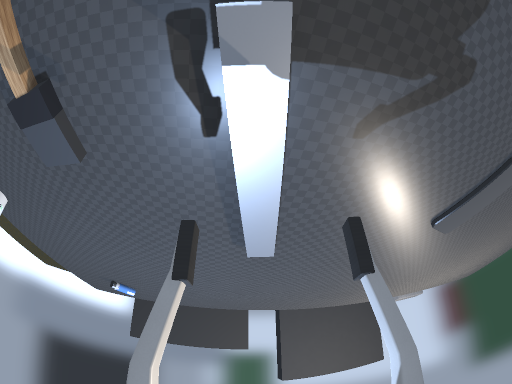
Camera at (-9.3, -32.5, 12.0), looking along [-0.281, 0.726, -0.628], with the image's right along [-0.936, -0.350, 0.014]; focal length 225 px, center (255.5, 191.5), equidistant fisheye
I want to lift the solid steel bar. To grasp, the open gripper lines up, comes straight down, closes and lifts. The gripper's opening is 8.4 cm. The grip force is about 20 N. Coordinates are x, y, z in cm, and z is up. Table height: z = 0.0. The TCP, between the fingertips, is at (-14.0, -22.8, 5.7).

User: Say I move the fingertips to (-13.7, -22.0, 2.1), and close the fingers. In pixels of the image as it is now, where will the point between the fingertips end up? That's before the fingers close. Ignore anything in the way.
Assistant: (261, 183)

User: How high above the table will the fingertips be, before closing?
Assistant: 2.1 cm

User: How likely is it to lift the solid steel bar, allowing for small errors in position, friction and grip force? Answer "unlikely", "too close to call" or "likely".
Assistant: unlikely

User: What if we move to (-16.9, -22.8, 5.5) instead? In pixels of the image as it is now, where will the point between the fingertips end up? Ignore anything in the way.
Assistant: (316, 229)

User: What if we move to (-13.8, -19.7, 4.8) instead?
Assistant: (251, 234)

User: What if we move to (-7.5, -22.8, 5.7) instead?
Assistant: (152, 200)

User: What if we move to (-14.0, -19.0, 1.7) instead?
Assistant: (249, 204)
